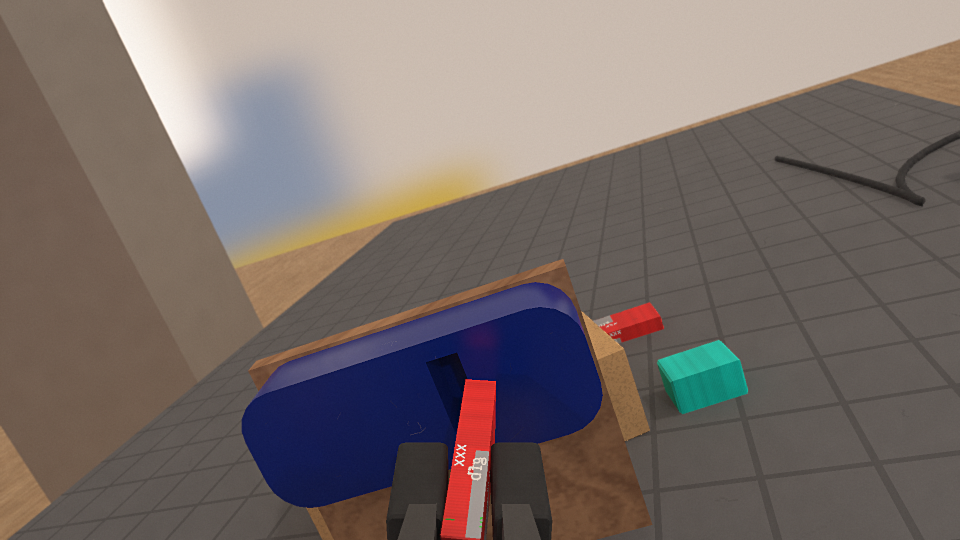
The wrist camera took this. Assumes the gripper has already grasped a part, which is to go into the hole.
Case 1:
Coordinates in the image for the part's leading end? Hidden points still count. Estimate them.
(480, 410)
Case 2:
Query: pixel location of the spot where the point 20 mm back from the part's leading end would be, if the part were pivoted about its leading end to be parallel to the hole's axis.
(478, 461)
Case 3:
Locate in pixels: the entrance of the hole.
(455, 393)
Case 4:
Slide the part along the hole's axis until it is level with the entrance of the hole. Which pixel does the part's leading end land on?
(481, 395)
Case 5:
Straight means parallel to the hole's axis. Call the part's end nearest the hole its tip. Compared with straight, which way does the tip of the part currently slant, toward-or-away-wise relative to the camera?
Toward the camera
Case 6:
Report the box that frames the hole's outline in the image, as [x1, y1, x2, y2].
[425, 352, 485, 432]
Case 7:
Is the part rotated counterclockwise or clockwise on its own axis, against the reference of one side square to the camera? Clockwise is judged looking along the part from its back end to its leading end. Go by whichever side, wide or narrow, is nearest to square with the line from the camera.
Counterclockwise
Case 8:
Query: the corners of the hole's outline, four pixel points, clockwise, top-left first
(425, 362), (457, 352), (485, 423), (454, 432)
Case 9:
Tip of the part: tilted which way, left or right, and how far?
2° to the right
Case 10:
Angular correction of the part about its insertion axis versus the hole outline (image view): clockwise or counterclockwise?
counterclockwise
